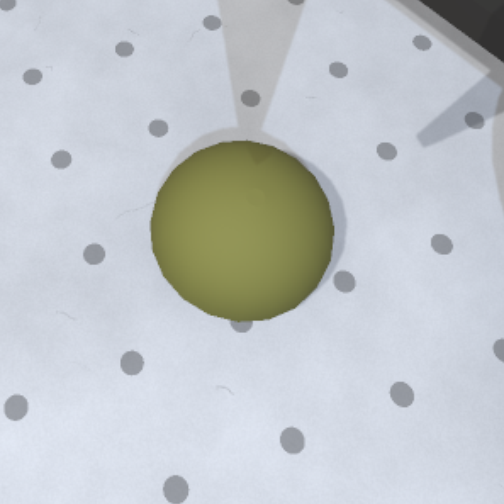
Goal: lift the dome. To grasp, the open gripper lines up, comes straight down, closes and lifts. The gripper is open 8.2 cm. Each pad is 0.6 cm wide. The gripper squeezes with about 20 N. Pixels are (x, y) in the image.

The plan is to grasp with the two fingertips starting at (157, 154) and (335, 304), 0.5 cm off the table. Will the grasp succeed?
Yes.
